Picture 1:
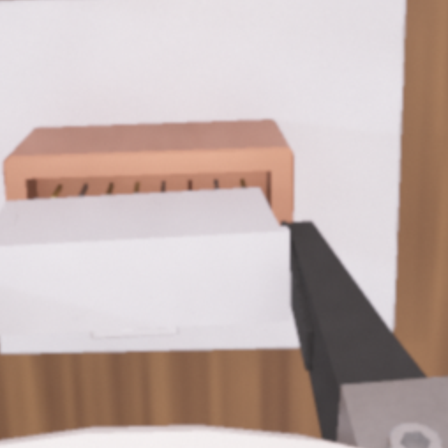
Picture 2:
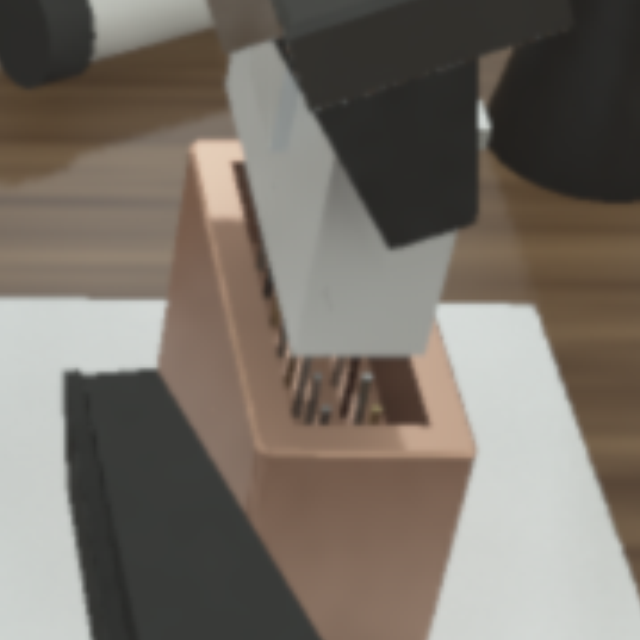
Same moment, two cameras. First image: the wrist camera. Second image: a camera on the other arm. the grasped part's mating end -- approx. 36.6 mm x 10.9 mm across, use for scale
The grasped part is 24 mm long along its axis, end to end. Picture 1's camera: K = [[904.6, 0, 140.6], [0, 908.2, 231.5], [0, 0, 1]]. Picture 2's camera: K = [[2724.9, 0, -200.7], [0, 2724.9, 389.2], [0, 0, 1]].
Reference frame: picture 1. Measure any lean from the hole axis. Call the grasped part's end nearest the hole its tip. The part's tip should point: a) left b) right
b
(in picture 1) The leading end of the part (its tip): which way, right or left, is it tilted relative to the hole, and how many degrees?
Left, 2°
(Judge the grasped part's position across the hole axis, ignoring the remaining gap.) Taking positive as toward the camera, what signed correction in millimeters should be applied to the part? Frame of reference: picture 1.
+1.5 mm
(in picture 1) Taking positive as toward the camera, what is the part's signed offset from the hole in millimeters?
-1.5 mm
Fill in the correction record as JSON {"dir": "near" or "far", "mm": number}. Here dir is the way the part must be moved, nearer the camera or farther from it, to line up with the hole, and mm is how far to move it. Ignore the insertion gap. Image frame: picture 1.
{"dir": "near", "mm": 1.5}
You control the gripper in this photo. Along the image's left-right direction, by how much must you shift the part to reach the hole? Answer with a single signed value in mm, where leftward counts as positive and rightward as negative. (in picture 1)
-1.6 mm
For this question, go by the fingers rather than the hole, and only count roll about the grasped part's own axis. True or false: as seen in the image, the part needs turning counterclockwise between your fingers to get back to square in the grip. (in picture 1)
True
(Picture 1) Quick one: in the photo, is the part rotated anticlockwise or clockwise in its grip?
It's rotated clockwise in its grip.
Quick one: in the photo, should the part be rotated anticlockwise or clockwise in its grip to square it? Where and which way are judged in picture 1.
It should be rotated anticlockwise in its grip.
